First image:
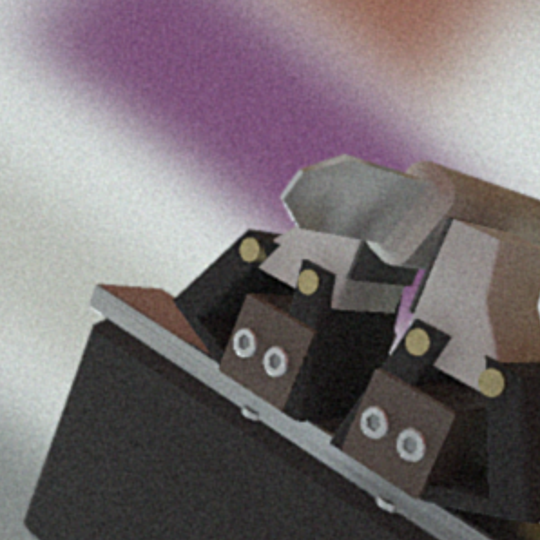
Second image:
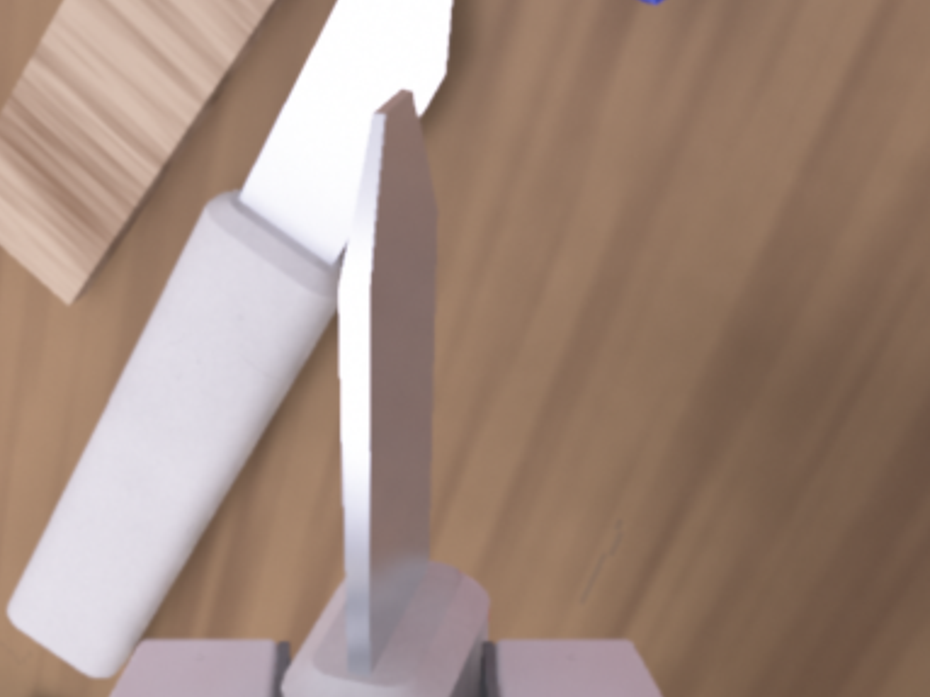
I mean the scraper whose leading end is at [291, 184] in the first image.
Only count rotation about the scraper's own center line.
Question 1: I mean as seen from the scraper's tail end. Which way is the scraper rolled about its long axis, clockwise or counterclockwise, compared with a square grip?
Counterclockwise
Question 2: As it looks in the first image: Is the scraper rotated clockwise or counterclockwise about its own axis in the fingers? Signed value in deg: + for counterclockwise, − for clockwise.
-18
